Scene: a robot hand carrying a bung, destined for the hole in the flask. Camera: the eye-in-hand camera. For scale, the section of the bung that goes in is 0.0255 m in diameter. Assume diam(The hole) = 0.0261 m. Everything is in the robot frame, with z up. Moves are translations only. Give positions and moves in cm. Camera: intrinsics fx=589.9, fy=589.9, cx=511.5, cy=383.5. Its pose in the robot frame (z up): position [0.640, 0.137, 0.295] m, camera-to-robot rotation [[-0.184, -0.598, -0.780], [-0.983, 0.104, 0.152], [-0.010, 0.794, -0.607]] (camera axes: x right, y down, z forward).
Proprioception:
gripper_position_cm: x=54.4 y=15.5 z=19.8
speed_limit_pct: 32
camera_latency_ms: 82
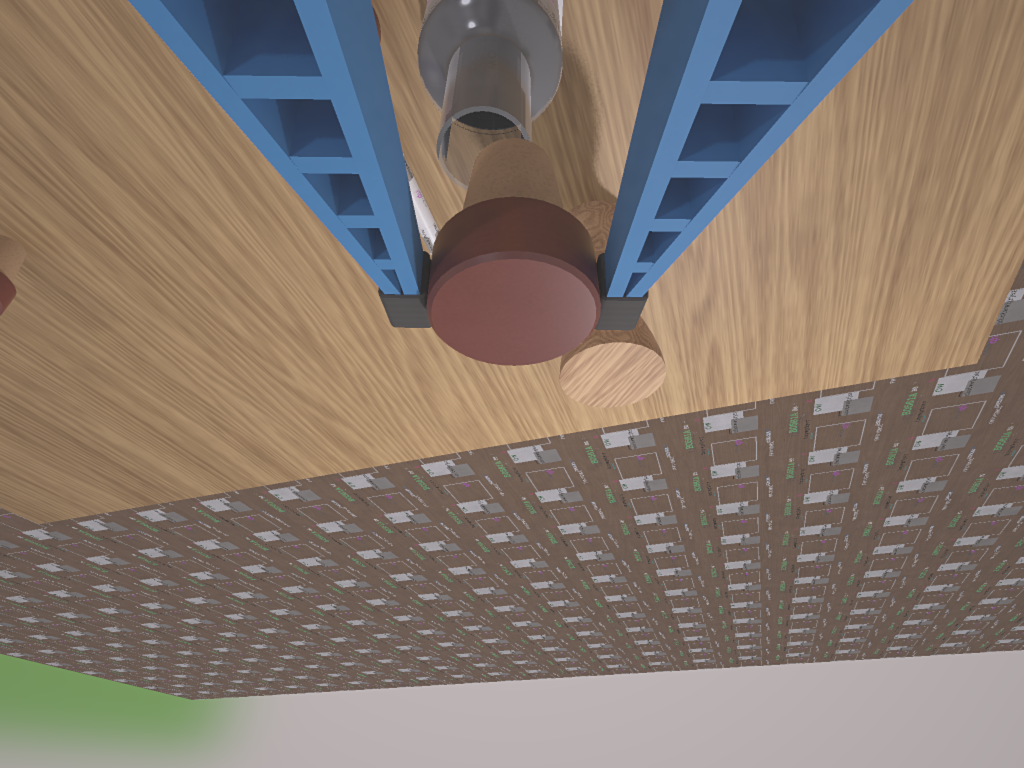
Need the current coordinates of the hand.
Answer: x=54.4 y=15.5 z=19.8
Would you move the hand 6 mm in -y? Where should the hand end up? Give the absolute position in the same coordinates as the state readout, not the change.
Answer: x=54.4 y=14.9 z=19.8
